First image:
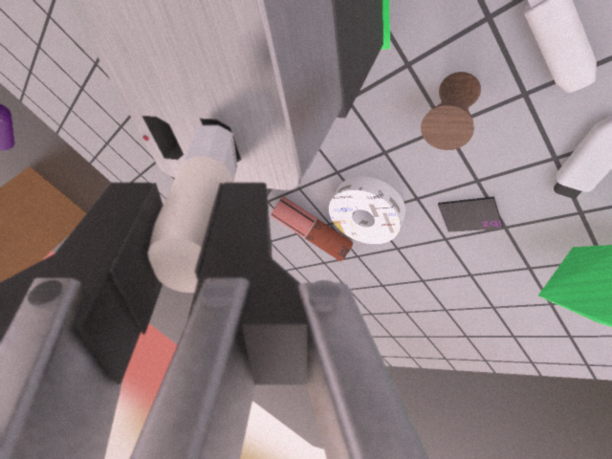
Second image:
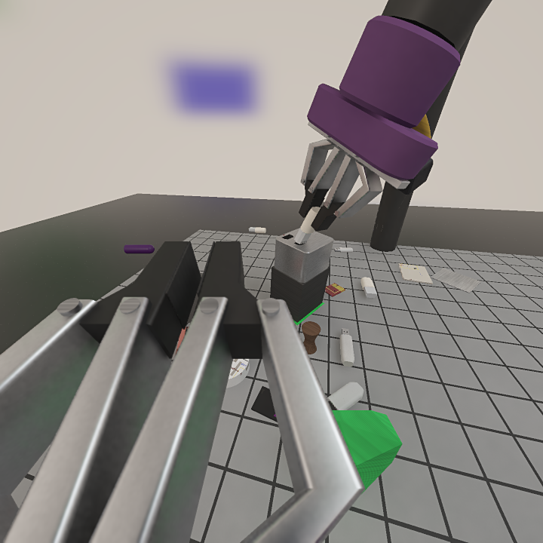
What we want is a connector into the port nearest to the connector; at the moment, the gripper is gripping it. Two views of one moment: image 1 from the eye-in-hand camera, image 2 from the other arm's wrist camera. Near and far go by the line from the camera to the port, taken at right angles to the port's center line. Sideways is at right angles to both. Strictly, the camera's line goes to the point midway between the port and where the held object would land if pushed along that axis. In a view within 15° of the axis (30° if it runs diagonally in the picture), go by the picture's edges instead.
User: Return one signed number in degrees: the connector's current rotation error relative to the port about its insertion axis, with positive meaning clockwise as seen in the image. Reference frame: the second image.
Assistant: 9

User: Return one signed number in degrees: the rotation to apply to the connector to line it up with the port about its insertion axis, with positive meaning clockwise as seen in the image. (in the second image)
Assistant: -9

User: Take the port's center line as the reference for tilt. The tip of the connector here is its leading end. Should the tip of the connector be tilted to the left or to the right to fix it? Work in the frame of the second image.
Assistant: The tip should be tilted to the right.

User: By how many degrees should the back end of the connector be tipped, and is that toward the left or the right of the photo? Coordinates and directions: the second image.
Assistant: 19°, toward the left.

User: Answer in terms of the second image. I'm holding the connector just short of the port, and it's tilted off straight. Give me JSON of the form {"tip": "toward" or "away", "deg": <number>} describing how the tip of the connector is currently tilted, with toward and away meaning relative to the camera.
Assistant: {"tip": "away", "deg": 10}

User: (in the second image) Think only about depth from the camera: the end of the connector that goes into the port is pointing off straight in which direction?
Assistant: Away from the camera

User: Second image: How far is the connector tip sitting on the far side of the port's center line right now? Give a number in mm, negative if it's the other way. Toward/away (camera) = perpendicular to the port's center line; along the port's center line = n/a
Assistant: -1

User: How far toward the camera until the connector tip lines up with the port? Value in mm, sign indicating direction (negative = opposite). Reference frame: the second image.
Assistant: -1
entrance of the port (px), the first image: x=222, y=143
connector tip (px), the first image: x=219, y=150
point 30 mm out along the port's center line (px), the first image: x=163, y=215
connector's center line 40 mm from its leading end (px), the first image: x=187, y=250
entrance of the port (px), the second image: x=300, y=242
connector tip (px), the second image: x=300, y=241
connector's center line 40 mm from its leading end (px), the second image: x=316, y=213
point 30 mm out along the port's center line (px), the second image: x=303, y=218
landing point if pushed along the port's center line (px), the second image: x=300, y=242
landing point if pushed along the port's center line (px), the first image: x=223, y=145

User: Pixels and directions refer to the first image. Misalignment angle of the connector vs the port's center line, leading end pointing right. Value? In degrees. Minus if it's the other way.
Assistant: -11

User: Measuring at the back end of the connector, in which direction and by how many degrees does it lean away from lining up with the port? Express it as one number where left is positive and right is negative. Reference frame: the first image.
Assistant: -11°
